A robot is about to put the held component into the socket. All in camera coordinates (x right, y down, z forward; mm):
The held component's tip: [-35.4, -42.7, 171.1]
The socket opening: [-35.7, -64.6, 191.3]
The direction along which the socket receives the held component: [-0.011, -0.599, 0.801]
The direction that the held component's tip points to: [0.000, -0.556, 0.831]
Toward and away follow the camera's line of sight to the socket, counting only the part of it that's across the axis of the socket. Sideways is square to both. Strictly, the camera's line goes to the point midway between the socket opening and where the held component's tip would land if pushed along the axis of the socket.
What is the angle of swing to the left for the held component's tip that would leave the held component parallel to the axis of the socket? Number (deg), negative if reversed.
2
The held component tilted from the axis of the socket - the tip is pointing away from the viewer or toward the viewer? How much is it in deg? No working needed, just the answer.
2° away
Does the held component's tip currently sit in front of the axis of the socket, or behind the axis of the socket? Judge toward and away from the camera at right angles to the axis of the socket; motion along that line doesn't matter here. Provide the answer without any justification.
behind
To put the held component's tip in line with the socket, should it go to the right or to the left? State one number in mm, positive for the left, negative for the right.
2
